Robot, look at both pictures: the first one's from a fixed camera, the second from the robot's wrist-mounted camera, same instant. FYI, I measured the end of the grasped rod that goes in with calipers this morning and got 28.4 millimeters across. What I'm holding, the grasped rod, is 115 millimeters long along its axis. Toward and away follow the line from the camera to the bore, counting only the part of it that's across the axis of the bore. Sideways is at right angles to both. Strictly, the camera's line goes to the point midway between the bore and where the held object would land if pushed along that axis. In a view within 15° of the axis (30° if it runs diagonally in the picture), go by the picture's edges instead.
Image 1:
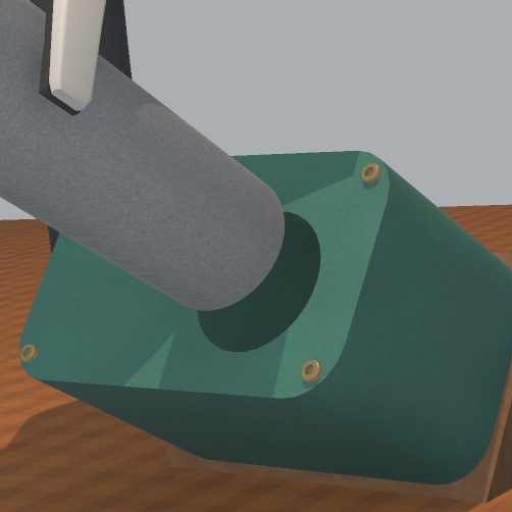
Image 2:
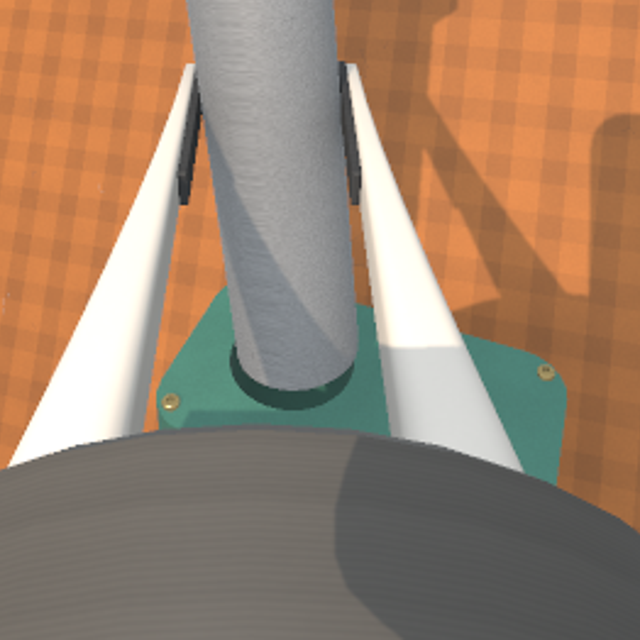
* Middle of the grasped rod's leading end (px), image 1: (221, 242)
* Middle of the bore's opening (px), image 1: (257, 280)
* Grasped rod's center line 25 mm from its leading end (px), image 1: (142, 188)
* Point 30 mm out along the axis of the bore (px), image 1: (154, 213)
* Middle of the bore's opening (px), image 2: (291, 358)
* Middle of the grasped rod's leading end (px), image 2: (297, 344)
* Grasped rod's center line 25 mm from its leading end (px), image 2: (288, 256)
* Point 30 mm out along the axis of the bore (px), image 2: (292, 263)
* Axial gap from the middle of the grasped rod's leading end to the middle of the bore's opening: 9.6 mm
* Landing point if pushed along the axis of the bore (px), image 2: (297, 373)
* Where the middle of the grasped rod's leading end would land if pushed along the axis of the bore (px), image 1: (252, 262)
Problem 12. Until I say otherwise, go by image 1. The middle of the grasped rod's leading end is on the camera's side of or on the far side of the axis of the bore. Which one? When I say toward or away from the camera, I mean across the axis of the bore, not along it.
Far side
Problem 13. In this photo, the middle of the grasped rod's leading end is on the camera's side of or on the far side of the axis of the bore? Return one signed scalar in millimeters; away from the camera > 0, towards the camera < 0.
4.1
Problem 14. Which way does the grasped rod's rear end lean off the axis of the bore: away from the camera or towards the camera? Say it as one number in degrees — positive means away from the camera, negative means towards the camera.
-7
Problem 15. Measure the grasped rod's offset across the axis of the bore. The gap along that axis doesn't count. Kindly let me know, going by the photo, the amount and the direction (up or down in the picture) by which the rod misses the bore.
Up, 2.4 mm
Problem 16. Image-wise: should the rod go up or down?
Down
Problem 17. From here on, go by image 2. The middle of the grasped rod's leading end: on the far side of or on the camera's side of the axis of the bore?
Camera's side
